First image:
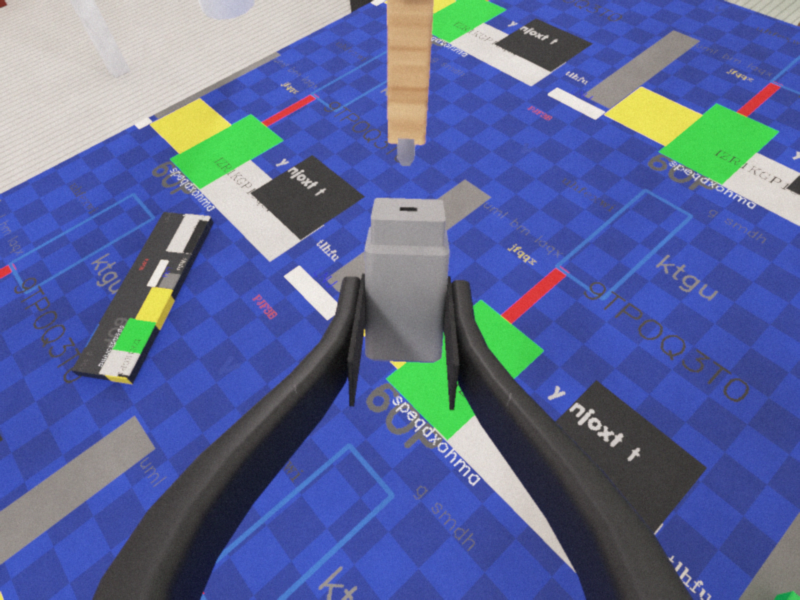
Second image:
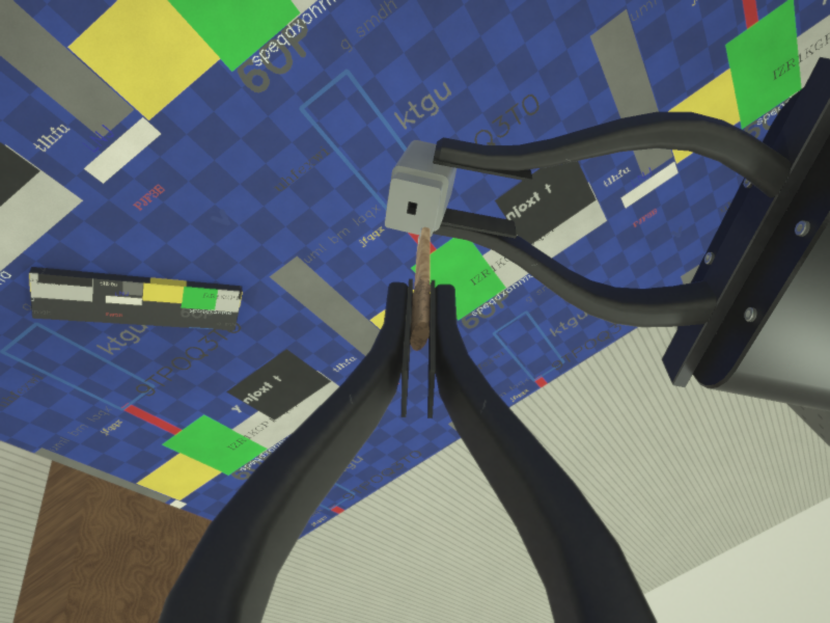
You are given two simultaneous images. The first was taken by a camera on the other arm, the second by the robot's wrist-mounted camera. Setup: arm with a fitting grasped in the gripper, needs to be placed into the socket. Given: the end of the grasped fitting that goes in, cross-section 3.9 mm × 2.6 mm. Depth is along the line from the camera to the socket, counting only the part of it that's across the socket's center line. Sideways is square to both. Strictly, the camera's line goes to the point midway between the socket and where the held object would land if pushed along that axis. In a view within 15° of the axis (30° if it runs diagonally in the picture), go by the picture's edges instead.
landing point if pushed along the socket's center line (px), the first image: (404, 217)
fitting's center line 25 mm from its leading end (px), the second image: (422, 271)
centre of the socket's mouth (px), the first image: (408, 209)
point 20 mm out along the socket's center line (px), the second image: (399, 233)
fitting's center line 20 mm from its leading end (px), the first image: (408, 74)
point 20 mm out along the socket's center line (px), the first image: (411, 127)
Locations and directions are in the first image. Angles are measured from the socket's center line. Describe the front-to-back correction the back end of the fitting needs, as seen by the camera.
Leaning away from the camera
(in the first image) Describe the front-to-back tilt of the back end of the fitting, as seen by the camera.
Leaning toward the camera
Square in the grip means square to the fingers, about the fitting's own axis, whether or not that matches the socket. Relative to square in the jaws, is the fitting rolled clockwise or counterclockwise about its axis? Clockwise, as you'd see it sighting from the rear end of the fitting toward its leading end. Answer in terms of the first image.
clockwise
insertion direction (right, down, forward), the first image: [-0.02, 0.89, 0.46]
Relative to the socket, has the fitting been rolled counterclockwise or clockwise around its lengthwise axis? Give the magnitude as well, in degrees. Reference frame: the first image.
clockwise, 3.5°
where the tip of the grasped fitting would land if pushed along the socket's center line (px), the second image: (430, 215)
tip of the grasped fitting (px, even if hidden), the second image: (423, 231)
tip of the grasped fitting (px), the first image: (405, 164)
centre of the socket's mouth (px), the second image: (411, 208)
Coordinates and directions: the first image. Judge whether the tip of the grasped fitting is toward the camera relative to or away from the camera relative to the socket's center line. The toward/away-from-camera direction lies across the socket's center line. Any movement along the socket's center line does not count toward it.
toward
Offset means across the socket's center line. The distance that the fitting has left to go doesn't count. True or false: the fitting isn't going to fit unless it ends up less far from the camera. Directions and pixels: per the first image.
False
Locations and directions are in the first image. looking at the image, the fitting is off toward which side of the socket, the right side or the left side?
the left side
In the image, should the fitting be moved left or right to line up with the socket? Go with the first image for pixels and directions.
Right
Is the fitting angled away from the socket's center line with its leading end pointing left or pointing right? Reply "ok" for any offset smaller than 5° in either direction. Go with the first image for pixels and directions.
ok
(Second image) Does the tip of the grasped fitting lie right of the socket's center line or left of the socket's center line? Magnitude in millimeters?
right, 7 mm
